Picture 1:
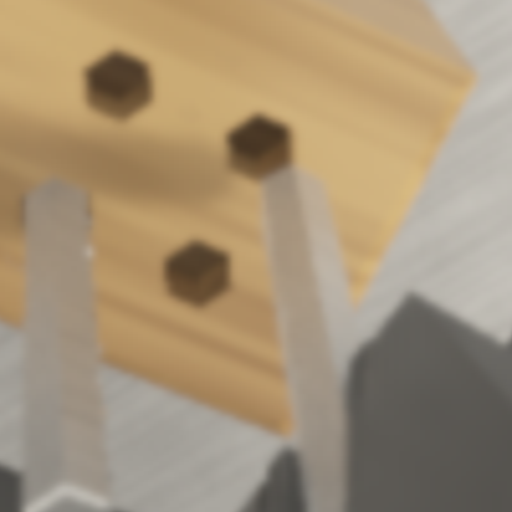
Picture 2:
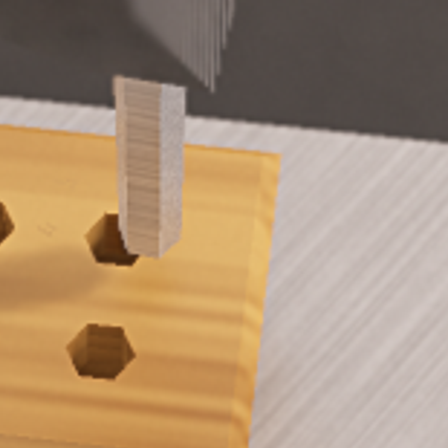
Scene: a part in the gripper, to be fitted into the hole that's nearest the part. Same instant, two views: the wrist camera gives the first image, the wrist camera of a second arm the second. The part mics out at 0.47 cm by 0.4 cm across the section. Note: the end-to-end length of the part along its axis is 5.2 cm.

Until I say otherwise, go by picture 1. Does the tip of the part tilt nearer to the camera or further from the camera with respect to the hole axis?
nearer
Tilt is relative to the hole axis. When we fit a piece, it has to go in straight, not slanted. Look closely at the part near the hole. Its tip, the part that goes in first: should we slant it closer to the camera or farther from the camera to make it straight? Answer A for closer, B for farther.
B
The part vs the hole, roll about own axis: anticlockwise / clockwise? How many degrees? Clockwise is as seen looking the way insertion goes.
clockwise, 6 degrees
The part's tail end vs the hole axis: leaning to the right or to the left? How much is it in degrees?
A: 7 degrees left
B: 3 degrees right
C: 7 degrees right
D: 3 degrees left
D
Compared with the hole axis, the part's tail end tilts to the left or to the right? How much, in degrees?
left, 3 degrees
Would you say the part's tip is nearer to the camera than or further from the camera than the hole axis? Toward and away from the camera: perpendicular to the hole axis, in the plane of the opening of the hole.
further
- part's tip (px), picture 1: (291, 195)
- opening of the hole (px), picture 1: (260, 148)
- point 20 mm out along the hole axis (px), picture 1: (294, 249)
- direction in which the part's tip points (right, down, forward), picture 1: [-0.07, -0.39, 0.92]
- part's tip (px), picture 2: (149, 233)
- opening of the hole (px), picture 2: (117, 239)
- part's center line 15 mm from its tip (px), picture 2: (149, 127)
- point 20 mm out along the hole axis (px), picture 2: (117, 77)
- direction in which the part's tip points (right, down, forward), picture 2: [0.03, 0.39, 0.92]
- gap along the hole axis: 3.3 mm
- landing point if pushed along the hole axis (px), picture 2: (149, 257)
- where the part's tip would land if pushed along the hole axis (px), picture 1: (286, 180)
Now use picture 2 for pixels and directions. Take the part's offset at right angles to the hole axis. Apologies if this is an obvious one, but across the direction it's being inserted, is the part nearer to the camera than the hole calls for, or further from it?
nearer
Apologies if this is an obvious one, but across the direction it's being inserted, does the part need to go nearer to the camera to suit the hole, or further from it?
further
